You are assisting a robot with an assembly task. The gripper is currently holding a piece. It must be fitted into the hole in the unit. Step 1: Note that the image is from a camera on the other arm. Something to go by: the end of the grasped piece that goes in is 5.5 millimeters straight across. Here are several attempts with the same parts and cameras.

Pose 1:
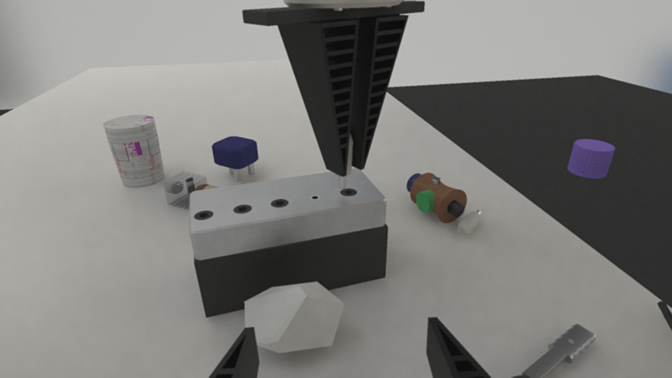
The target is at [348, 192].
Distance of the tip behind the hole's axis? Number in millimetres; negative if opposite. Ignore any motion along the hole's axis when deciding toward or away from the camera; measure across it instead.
-4
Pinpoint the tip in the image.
[341, 187]
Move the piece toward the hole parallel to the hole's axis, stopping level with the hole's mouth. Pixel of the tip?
[341, 195]
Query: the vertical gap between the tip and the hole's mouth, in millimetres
5

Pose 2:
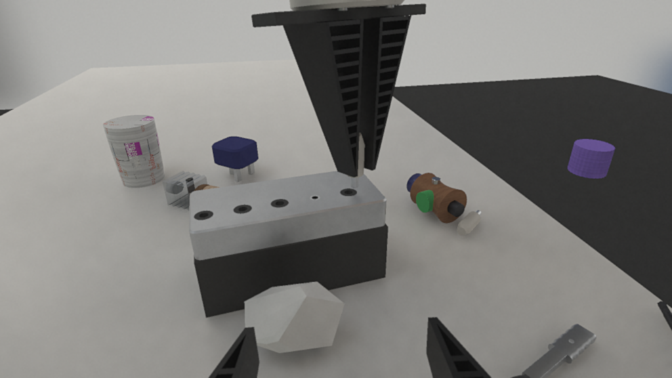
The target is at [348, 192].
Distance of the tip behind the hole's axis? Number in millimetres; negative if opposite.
0
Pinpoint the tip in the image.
[354, 186]
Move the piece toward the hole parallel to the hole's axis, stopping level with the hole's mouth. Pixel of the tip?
[354, 192]
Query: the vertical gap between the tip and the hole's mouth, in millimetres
4

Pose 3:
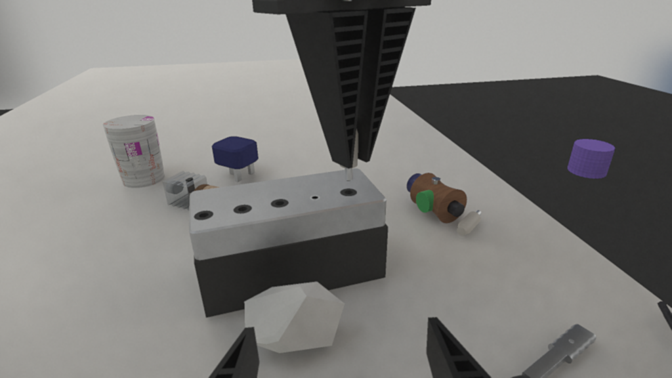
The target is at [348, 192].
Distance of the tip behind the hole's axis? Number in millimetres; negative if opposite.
0
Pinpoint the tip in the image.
[348, 179]
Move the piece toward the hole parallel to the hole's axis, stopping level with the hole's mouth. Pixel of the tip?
[348, 192]
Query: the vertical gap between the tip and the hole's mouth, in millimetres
9

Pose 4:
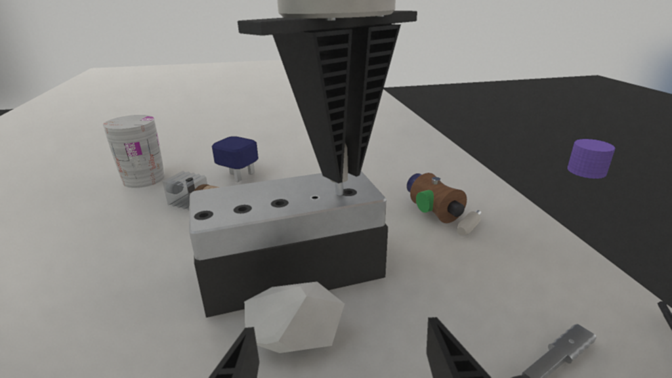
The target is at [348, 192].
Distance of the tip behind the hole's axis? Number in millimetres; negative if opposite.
-4
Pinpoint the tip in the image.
[339, 194]
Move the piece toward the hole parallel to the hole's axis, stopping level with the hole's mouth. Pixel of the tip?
[339, 194]
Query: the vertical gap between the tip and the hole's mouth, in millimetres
0

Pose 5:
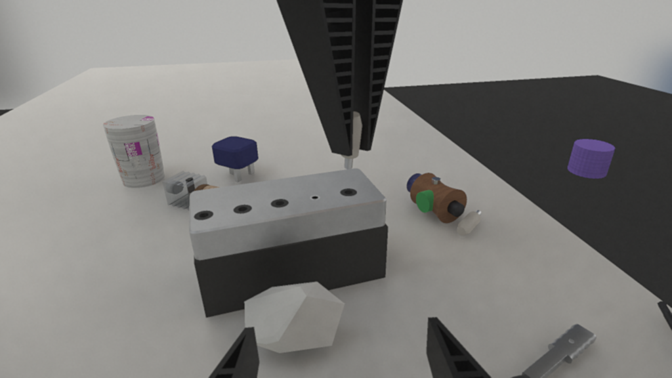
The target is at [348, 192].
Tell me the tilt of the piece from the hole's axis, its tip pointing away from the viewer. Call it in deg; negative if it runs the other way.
+11
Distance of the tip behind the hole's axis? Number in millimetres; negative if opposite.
+1
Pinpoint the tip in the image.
[348, 167]
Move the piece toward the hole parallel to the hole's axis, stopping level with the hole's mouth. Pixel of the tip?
[348, 191]
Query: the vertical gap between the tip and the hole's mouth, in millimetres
17

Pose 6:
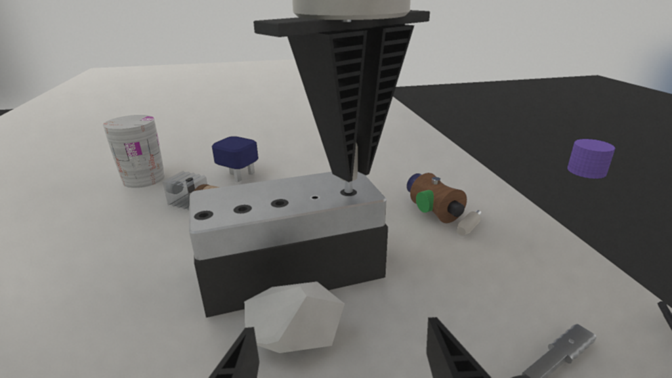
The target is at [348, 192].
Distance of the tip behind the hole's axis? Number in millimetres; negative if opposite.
0
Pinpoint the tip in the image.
[348, 192]
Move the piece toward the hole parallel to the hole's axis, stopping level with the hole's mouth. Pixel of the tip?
[348, 192]
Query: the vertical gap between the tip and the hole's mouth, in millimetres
0

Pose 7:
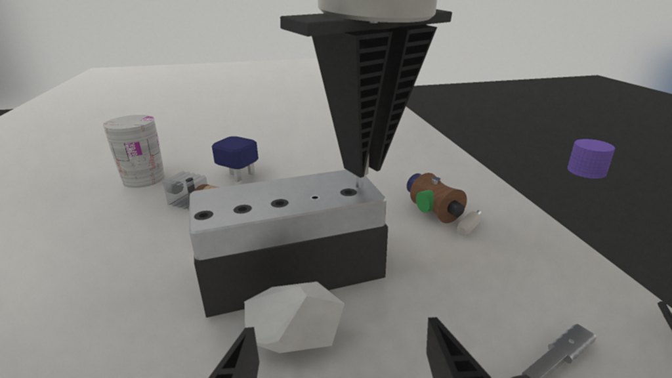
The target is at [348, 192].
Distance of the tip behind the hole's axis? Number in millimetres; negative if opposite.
+5
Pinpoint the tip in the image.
[359, 187]
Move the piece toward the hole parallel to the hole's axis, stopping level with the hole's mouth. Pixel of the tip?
[359, 188]
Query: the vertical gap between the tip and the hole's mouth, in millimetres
1

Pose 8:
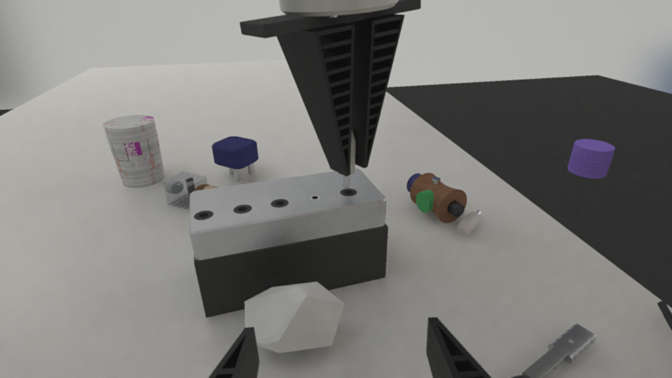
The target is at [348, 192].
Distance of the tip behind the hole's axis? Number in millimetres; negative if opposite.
+2
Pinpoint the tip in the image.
[346, 186]
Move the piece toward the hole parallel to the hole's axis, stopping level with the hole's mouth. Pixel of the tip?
[346, 191]
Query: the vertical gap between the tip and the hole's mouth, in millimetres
4
